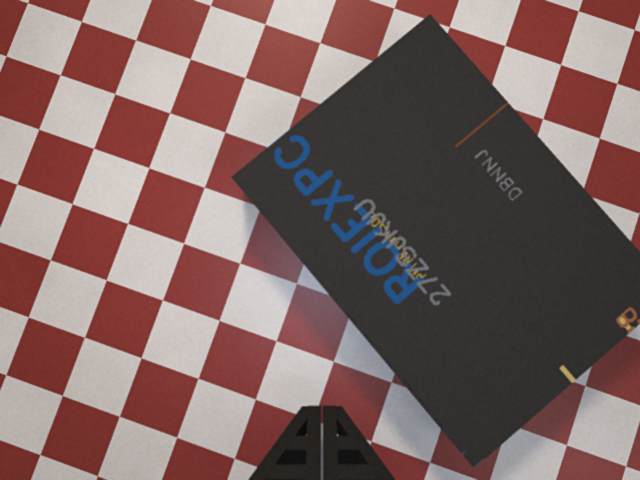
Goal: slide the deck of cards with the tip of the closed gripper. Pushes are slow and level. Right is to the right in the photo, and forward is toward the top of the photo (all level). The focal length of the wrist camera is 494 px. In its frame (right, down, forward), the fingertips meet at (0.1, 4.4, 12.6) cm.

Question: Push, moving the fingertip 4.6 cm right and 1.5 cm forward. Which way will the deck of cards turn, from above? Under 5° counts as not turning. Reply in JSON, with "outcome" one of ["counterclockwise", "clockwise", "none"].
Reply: {"outcome": "counterclockwise"}

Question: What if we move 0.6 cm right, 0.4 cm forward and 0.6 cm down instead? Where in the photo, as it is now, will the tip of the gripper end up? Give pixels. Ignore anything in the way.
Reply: (345, 389)
